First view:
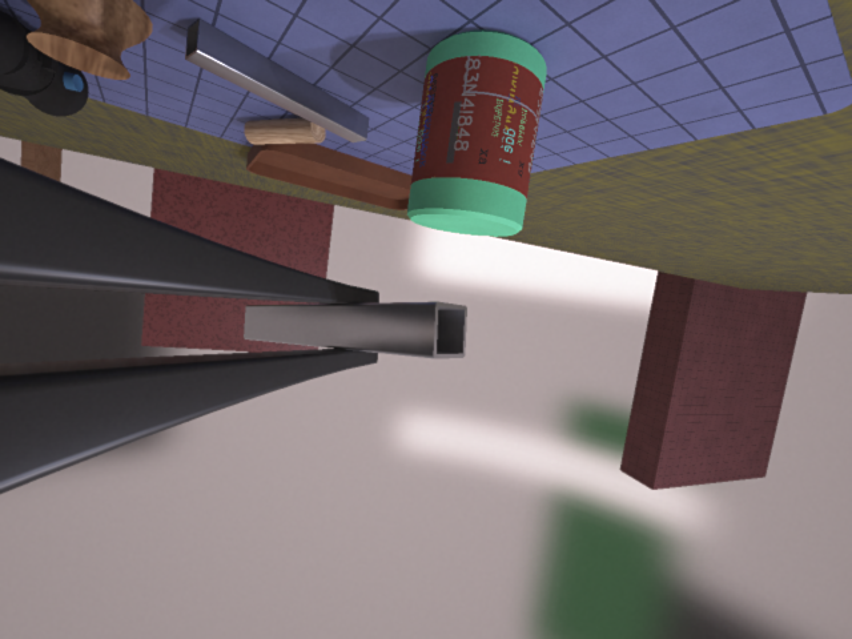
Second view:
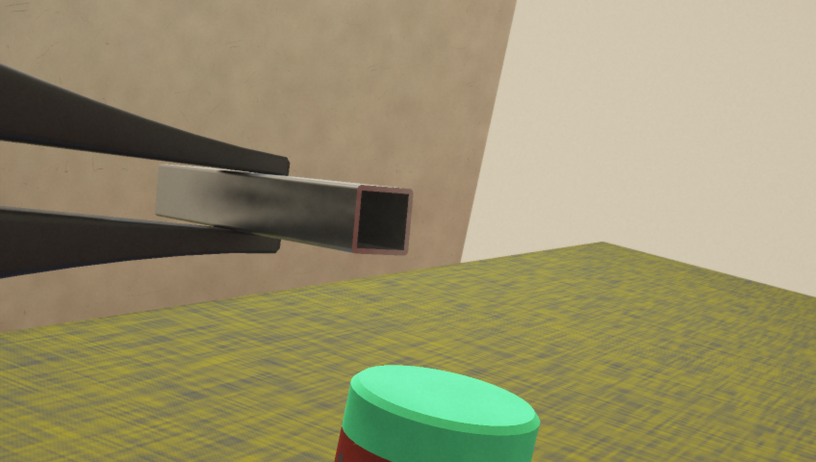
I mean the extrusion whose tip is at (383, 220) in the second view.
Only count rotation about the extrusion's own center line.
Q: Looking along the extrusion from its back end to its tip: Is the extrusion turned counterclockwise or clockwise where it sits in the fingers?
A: clockwise
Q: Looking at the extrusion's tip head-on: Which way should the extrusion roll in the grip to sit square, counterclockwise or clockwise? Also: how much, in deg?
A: 2° clockwise
